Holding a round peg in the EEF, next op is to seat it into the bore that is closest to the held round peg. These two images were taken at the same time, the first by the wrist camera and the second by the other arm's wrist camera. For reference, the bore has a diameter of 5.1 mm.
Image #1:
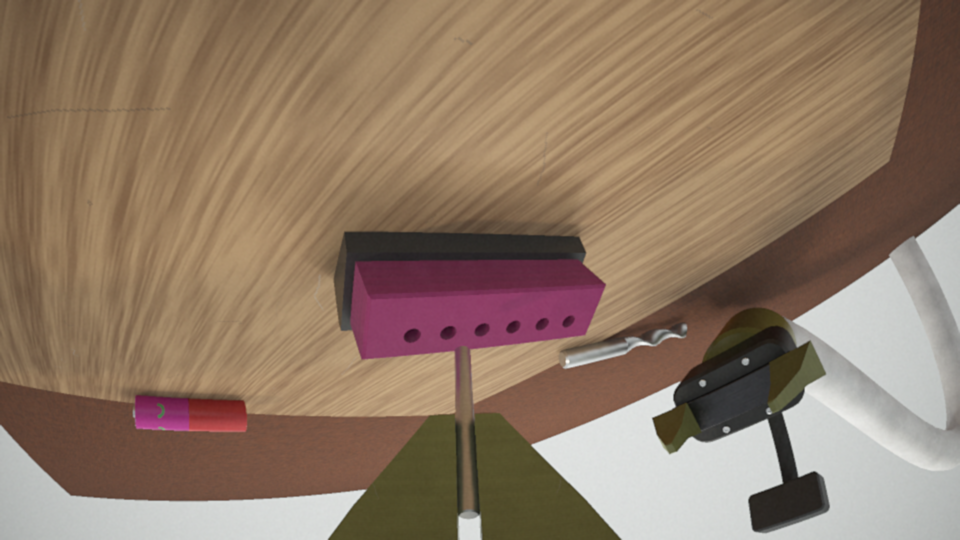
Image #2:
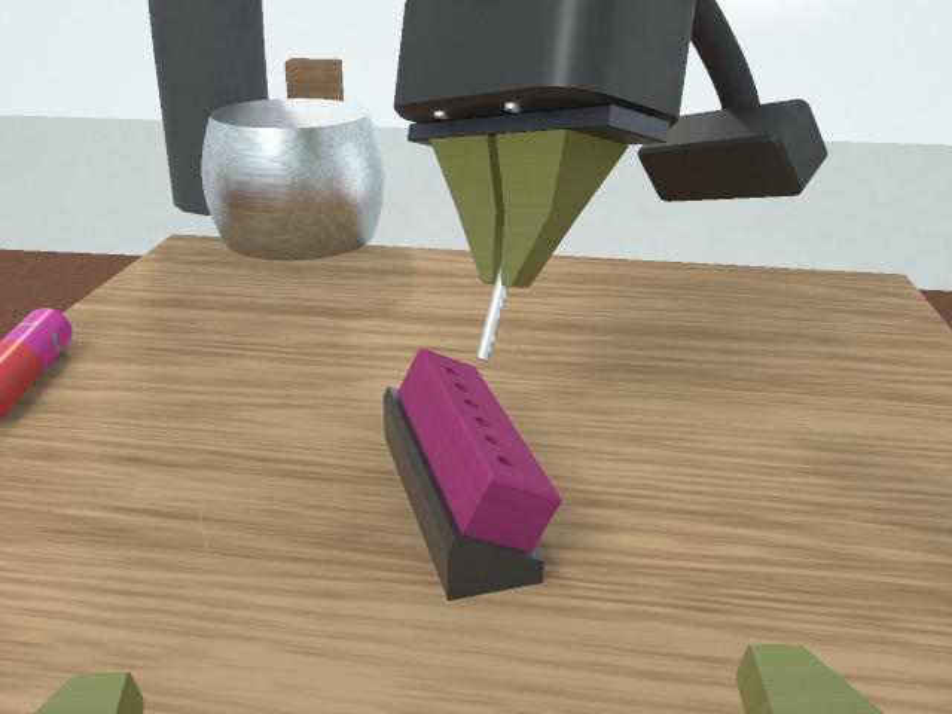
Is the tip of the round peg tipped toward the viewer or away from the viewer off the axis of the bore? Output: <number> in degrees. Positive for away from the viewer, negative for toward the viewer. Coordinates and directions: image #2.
-17

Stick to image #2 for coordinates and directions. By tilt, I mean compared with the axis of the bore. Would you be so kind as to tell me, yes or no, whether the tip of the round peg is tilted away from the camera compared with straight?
No

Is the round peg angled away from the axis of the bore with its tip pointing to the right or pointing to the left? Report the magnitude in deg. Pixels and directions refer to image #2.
right, 13°

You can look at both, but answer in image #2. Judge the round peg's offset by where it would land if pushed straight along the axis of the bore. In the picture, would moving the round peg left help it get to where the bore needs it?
Yes

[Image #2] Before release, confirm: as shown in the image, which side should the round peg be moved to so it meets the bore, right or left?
Left

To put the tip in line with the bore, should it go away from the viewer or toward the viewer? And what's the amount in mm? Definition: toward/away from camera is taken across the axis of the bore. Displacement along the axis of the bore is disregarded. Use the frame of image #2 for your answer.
toward, 1.3 mm

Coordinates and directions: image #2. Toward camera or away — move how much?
1.3 mm toward the camera.
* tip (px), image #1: [462, 350]
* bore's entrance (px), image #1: [448, 332]
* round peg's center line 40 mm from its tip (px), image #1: [467, 483]
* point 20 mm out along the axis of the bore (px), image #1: [476, 380]
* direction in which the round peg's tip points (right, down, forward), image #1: [-0.05, -0.54, 0.84]
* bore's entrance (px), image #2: [461, 387]
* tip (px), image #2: [482, 360]
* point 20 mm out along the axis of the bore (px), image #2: [491, 331]
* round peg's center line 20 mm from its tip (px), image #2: [498, 297]
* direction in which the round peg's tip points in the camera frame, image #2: [-0.25, 0.97, -0.01]
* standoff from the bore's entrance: 10.5 mm
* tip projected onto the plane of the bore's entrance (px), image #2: [467, 388]
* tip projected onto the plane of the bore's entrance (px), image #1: [448, 327]

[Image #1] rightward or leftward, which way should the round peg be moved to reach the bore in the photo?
leftward

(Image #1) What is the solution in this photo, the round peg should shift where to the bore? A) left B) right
A
